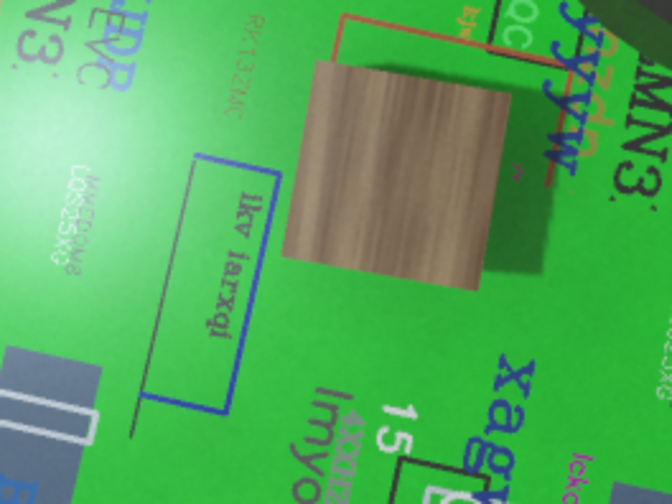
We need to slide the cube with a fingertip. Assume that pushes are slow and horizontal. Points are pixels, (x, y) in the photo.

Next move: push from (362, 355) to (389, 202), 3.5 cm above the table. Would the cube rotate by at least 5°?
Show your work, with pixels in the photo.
In the photo, it goes mostly up.
The center of mass is at (395, 171).
The push's line passes through the center of mass.
Pushing up, through the center of mass, slides it with almost no turn.
Answer: No
